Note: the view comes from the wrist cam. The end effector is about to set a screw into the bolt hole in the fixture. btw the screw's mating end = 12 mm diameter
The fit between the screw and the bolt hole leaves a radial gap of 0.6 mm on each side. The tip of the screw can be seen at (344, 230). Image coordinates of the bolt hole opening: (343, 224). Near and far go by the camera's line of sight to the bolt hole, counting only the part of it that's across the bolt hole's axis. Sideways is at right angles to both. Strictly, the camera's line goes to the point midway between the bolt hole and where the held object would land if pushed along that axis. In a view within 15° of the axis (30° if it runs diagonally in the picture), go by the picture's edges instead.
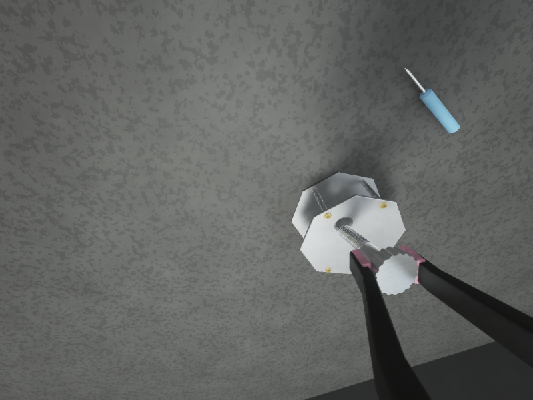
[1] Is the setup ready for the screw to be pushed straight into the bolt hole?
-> No. Swing the screw's tail end 12 degrees left and 14 degrees farther from the camera, pivoting on its leading end. Move the screw 2.4 mm right and 4.8 mm closer to the camera. Then push it straight in.
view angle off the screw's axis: 35 degrees
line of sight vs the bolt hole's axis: 46 degrees
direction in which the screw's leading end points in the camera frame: [-0.16, -0.26, 0.95]
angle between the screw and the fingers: 9 degrees
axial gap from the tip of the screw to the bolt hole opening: 2.8 mm
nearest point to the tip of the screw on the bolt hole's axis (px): (344, 226)
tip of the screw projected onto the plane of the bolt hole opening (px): (343, 228)
